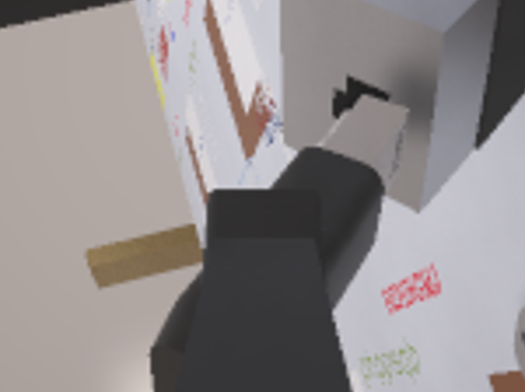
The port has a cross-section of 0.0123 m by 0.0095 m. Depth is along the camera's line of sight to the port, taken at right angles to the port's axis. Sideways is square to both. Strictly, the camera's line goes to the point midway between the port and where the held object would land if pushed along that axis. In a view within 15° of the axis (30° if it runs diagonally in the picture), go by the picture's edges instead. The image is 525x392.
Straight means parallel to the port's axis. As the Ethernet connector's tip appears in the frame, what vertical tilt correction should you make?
Tip tilted down

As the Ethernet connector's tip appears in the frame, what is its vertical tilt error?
Tip tilted up

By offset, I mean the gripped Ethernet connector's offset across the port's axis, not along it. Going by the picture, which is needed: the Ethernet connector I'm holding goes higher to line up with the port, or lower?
higher

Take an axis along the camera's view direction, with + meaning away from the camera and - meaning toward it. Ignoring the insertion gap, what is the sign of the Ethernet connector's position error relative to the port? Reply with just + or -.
-

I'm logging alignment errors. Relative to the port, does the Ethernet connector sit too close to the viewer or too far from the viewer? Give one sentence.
It sits too close to the viewer.

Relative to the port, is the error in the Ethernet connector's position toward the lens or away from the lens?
Toward the lens

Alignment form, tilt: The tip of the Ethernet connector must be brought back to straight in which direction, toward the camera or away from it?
The tip must be brought back 11° toward the camera.

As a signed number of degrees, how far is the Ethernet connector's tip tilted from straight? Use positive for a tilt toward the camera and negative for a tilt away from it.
-11°
